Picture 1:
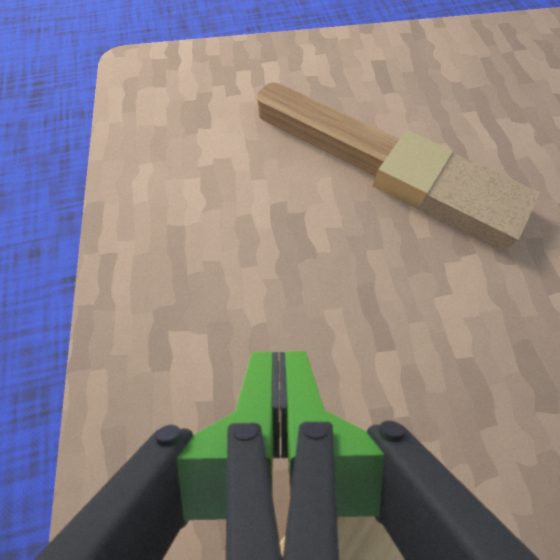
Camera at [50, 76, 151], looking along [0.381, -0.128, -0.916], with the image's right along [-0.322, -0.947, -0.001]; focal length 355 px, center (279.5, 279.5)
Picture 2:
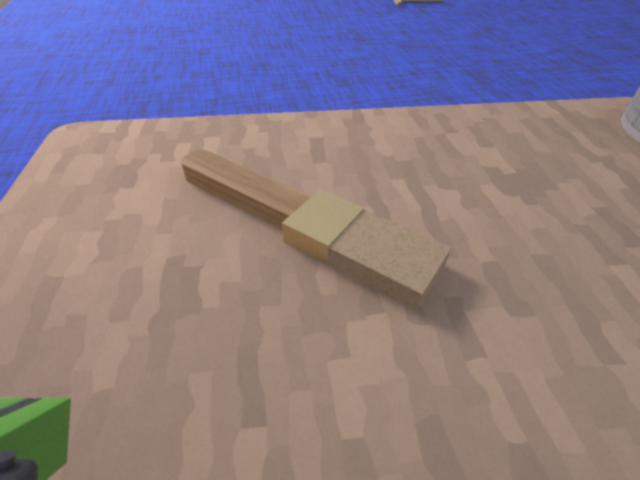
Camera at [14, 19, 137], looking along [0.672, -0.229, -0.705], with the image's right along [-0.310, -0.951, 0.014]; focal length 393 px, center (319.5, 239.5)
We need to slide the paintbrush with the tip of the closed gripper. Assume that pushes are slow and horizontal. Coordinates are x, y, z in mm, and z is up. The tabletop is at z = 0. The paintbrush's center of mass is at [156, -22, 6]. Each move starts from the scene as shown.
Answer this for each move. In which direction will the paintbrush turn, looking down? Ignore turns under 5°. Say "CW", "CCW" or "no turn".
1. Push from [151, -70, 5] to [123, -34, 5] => CW
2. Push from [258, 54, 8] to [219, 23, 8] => no turn
